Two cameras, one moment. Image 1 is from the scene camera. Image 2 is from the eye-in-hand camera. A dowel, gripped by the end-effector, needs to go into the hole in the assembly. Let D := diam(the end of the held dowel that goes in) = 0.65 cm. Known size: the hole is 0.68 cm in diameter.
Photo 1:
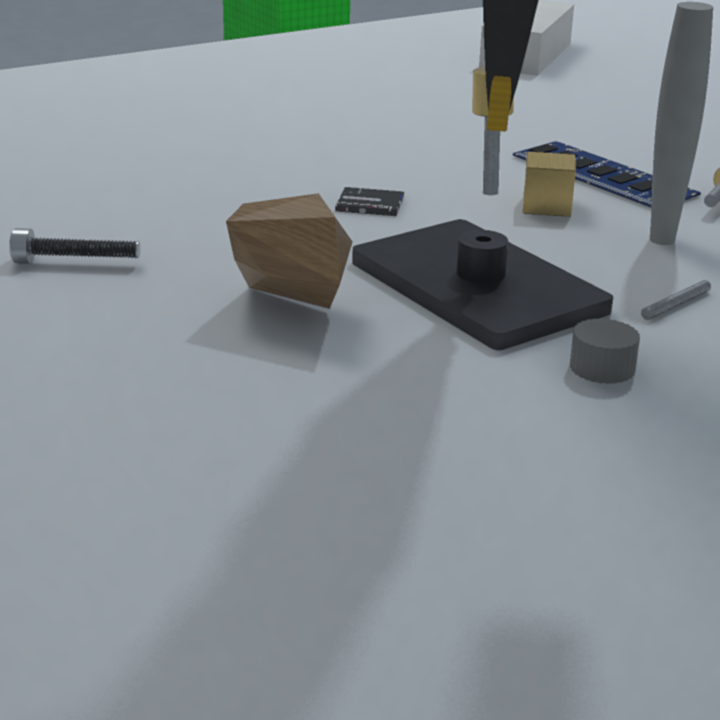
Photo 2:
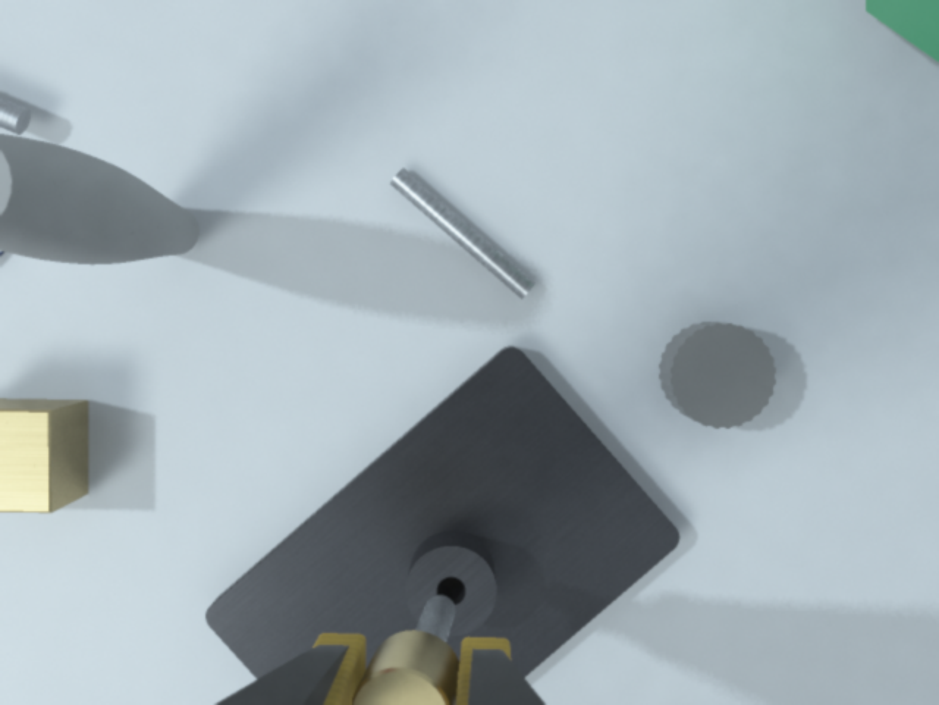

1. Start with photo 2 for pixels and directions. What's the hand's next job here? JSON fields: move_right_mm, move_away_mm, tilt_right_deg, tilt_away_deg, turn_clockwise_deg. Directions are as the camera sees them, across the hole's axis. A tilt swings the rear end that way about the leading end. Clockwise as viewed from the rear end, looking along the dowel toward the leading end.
{"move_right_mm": 2.1, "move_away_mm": 1.5, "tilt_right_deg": 6, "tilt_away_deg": -3, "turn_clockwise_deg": 0}
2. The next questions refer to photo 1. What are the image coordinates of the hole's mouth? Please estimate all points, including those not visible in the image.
(483, 239)
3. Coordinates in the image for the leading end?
(490, 193)
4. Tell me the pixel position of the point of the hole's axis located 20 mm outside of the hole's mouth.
(486, 193)
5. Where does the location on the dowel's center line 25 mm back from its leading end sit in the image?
(492, 132)
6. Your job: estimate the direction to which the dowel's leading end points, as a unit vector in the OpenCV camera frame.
[0.01, 0.93, 0.38]
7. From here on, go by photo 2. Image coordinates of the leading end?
(440, 610)
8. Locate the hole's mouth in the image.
(451, 591)
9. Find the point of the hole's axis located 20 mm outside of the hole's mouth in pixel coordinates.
(449, 618)
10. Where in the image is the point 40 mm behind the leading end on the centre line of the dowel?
(409, 692)
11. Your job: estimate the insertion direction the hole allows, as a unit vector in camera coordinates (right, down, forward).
[0.00, -0.05, 1.00]
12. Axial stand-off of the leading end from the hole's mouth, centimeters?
2.0 cm
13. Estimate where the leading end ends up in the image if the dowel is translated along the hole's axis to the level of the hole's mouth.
(442, 584)
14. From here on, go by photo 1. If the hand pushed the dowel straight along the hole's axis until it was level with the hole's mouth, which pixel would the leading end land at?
(487, 237)
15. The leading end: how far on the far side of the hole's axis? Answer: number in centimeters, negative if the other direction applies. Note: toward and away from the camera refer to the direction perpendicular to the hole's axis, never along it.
+0.2
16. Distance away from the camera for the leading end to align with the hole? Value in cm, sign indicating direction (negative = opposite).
-0.2
